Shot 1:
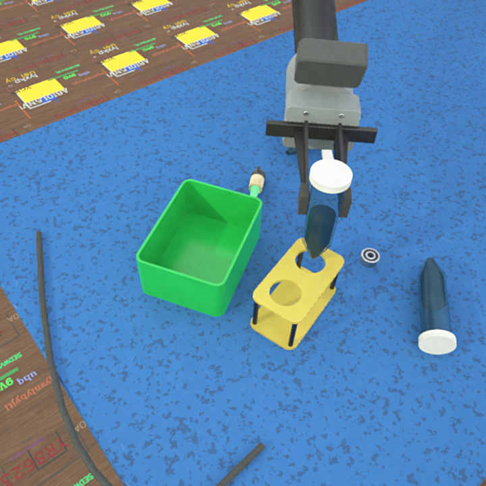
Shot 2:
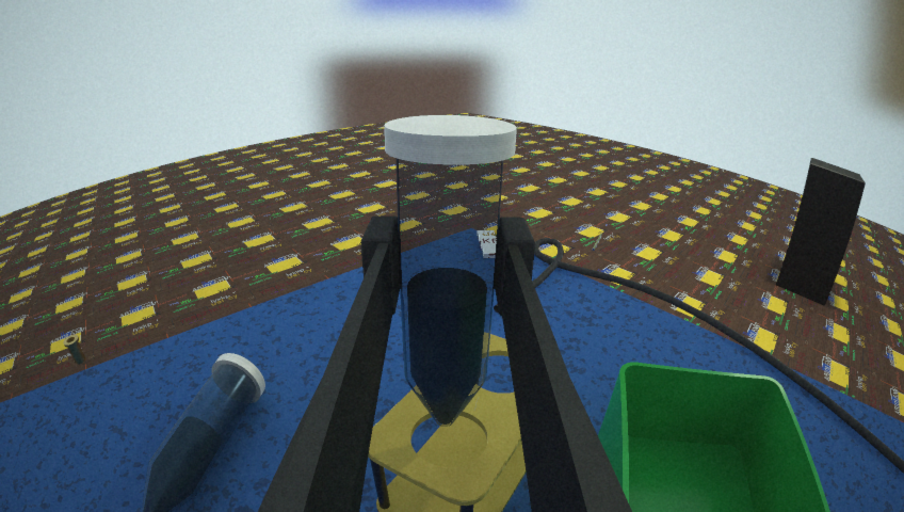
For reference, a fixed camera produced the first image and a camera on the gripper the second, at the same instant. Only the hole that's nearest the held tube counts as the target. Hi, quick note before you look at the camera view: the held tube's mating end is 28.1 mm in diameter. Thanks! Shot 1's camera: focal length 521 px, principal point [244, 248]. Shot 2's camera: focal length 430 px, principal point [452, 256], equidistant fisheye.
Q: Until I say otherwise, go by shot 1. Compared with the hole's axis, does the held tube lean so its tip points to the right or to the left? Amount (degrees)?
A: 0.4° right
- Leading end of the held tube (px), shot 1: [313, 256]
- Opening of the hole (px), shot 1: [310, 260]
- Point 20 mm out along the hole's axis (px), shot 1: [313, 247]
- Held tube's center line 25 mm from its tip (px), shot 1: [317, 239]
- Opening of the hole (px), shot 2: [449, 436]
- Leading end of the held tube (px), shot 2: [444, 419]
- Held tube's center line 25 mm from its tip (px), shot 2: [445, 371]
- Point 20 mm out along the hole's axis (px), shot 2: [449, 401]
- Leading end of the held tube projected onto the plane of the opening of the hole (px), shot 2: [444, 434]
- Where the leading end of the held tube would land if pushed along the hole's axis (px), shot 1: [312, 262]
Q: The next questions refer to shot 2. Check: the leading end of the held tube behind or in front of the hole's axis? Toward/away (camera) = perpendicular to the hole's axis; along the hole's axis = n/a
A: Behind
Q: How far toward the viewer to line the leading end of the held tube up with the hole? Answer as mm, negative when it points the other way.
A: 1
